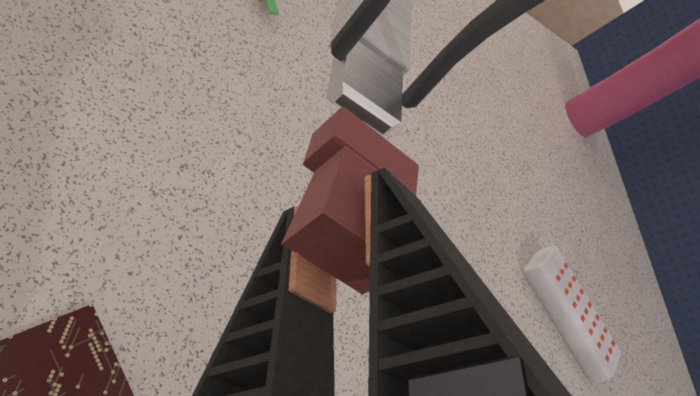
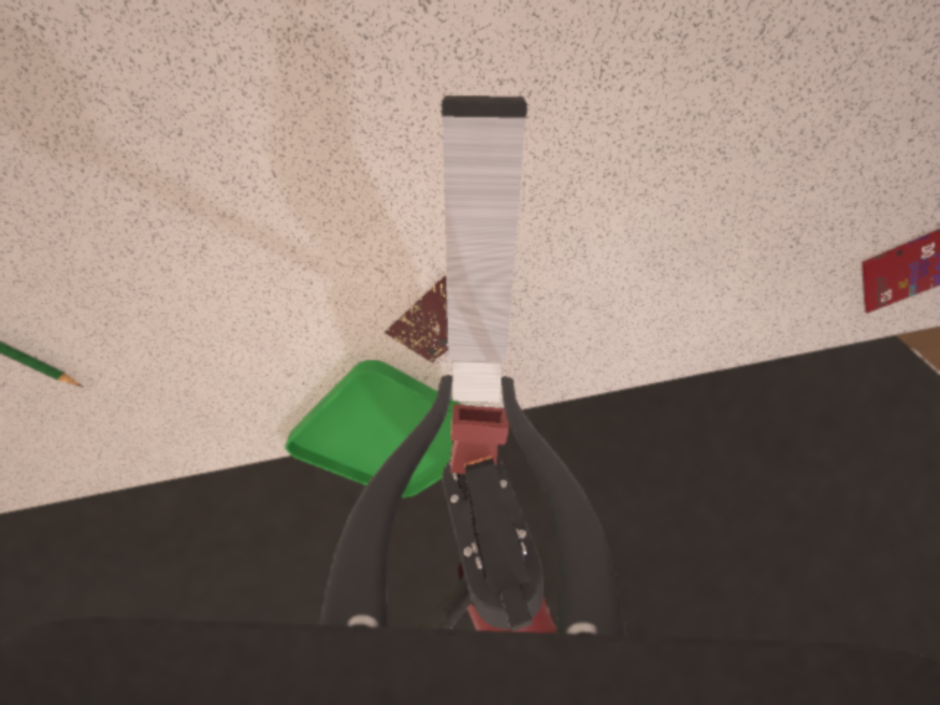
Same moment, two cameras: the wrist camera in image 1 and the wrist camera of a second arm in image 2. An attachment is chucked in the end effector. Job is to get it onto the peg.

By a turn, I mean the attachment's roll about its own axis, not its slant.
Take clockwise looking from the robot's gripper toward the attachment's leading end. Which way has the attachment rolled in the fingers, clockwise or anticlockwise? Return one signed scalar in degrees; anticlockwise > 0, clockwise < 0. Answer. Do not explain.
14.9
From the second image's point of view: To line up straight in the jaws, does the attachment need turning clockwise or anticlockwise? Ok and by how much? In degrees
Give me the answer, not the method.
14.9° anticlockwise
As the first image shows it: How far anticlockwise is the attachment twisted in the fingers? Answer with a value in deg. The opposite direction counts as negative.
14.9
